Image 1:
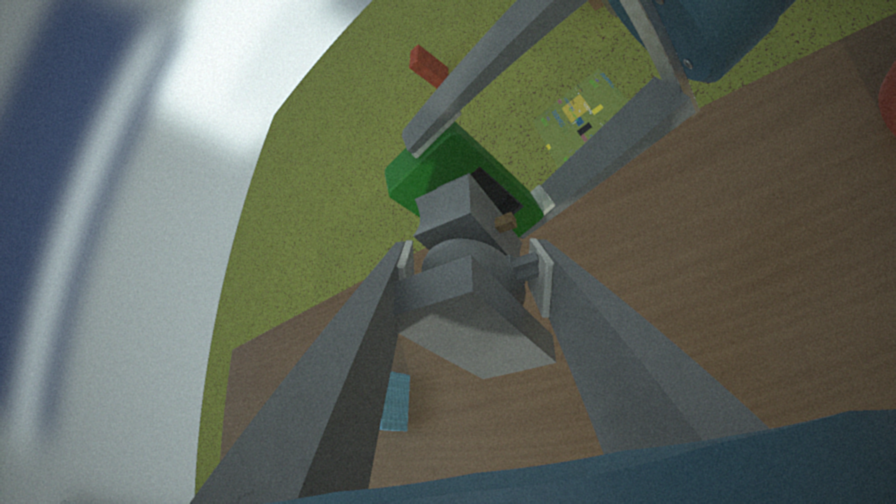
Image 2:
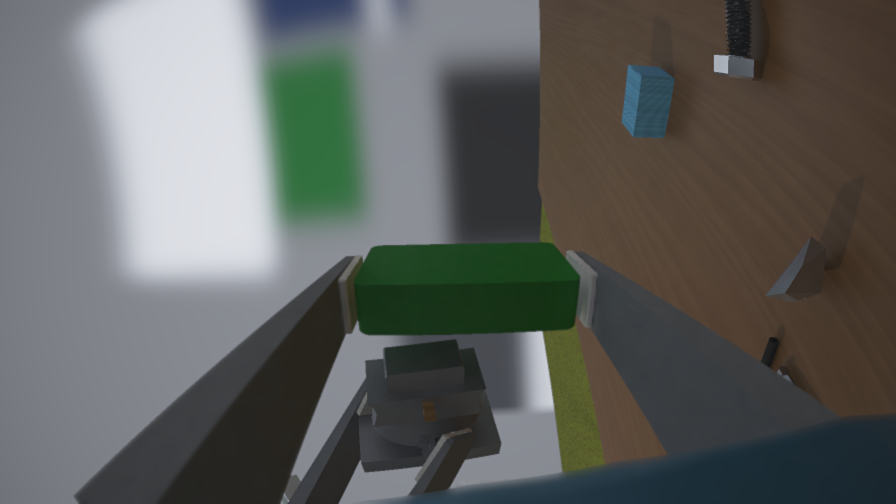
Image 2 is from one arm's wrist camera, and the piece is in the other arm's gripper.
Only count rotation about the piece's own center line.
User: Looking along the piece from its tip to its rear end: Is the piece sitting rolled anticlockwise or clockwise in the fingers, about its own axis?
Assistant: Clockwise
